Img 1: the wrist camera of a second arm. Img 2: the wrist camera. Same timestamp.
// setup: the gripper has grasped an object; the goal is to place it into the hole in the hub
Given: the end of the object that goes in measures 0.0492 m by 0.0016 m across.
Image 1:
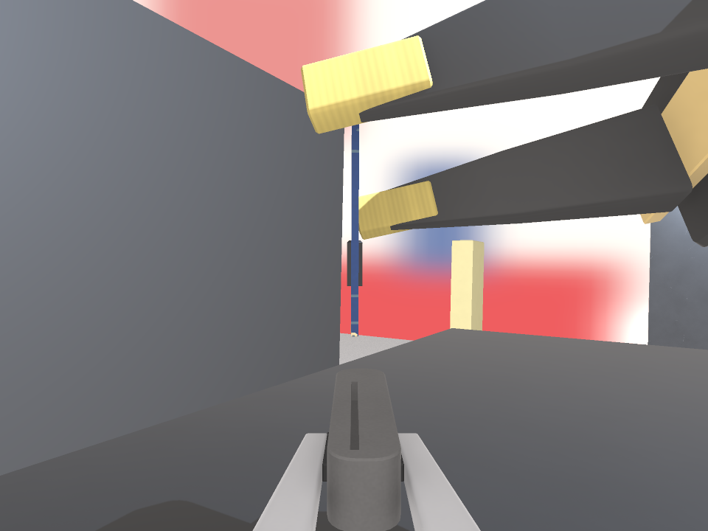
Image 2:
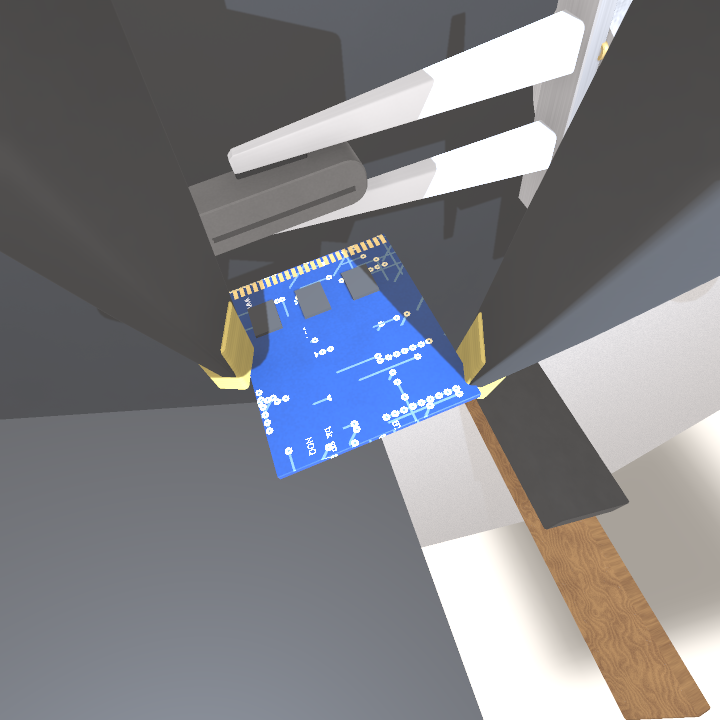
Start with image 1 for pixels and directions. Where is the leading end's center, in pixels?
(354, 317)
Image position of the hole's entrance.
(354, 409)
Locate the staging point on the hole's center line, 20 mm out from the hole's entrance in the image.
(354, 335)
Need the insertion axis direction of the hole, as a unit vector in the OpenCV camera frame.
[0.00, 1.00, 0.07]
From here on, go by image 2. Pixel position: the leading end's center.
(307, 263)
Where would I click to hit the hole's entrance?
(285, 214)
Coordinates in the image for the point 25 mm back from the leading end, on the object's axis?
(333, 325)
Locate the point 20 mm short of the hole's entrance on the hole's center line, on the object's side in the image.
(302, 253)
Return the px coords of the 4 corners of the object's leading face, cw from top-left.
(229, 291), (381, 233), (382, 237), (231, 294)
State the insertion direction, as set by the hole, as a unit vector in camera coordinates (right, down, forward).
[-0.35, -0.77, 0.53]
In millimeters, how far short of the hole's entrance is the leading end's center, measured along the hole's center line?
24.8 mm
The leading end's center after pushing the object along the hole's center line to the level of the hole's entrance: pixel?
(285, 214)
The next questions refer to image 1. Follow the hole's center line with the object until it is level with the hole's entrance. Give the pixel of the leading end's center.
(354, 409)
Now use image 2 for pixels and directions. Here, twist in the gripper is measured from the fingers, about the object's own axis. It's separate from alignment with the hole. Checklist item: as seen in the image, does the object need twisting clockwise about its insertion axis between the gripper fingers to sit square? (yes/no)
Yes
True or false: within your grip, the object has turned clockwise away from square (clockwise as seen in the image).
False
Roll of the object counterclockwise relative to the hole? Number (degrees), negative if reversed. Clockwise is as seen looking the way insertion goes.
0
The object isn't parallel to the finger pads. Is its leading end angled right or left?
Left
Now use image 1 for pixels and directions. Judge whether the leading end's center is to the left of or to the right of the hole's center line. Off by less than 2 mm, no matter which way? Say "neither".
neither
